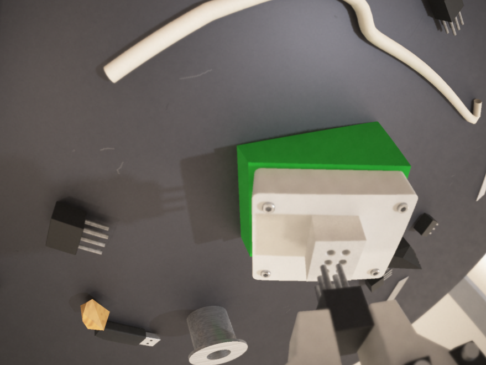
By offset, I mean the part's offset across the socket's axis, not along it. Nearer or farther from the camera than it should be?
nearer
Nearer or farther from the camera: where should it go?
farther
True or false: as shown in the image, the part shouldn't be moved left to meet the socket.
True
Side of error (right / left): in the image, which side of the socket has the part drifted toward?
Left
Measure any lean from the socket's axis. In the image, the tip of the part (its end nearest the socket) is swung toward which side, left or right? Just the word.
left
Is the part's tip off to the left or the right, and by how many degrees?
The left, 7°
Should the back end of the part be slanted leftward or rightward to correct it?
It should be slanted leftward.
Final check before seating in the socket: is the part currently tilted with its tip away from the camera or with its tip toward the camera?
It is tilted with its tip 3° away from the camera.
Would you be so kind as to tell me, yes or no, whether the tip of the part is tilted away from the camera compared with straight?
Yes
